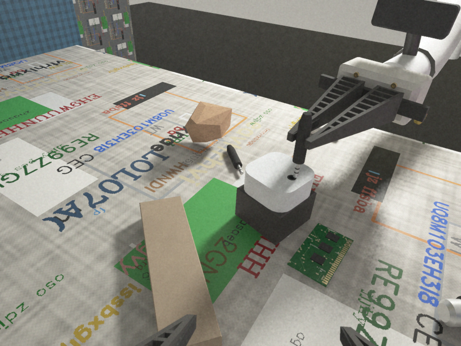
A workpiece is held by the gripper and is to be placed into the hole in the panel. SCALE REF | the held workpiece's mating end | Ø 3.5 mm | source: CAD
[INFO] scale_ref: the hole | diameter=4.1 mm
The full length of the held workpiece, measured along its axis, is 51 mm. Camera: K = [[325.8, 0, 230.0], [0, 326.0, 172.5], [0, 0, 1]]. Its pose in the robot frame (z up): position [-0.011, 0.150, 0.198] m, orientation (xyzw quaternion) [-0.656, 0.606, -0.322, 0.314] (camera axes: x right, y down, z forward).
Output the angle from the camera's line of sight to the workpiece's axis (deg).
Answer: 57

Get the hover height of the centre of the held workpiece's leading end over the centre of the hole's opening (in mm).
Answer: 1

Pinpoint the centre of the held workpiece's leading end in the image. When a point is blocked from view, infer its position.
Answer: (295, 177)

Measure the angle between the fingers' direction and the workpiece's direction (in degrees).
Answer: 88

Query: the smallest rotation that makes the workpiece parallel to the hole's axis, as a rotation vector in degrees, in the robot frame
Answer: [0, -3, 0]

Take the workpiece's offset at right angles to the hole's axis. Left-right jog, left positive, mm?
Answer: 3 mm

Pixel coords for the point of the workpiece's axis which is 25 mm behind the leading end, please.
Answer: (300, 148)

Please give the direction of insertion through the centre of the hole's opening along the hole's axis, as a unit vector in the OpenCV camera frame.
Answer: [-0.04, 0.80, 0.60]

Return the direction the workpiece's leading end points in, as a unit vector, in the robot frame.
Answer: [-0.05, 0.00, -1.00]

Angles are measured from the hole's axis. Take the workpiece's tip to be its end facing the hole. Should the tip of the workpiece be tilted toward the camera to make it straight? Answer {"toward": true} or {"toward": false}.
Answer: {"toward": false}

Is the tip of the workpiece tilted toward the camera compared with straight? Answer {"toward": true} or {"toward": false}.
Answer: {"toward": true}

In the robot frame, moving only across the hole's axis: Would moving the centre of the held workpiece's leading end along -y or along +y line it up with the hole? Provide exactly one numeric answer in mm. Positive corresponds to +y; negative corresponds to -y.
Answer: 2

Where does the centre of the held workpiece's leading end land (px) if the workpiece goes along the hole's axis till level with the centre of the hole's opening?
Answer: (295, 178)

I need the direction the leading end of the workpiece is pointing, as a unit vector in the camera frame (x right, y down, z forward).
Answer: [-0.04, 0.83, 0.55]

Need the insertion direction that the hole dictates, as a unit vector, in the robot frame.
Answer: [0.00, 0.00, -1.00]

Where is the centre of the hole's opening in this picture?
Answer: (291, 177)
